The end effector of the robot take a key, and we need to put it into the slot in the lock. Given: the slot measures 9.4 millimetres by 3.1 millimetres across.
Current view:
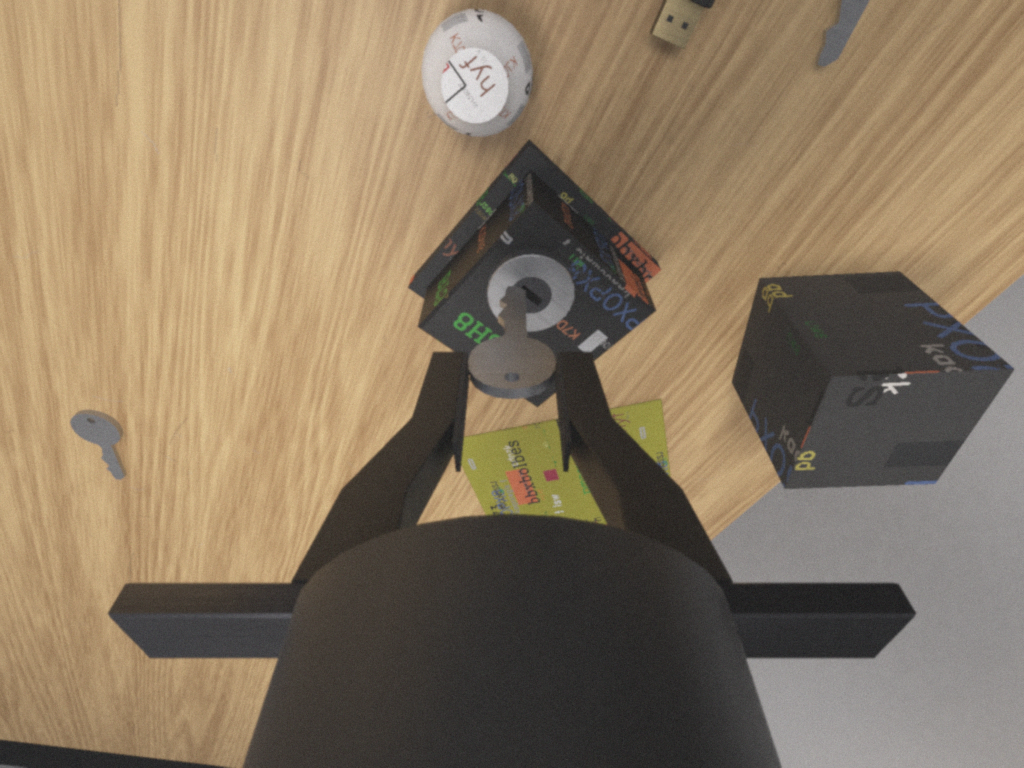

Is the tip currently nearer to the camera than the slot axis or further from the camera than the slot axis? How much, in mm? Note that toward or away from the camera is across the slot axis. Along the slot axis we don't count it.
6.4 mm nearer
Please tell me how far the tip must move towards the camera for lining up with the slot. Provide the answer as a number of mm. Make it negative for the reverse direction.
-6.4
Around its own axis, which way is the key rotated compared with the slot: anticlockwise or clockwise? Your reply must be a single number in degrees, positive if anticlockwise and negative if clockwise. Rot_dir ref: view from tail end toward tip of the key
41
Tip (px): (511, 289)
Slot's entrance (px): (530, 295)
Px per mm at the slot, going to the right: 2.9
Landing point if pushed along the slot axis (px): (511, 279)
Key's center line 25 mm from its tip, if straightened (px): (511, 331)
